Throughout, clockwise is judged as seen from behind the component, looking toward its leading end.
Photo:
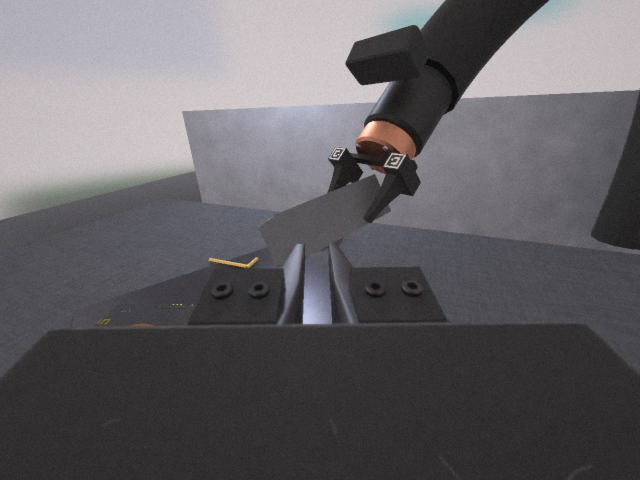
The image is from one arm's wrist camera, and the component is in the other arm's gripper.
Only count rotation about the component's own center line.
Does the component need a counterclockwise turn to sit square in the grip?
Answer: Yes
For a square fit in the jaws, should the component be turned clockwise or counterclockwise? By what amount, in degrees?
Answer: Counterclockwise, 30 degrees
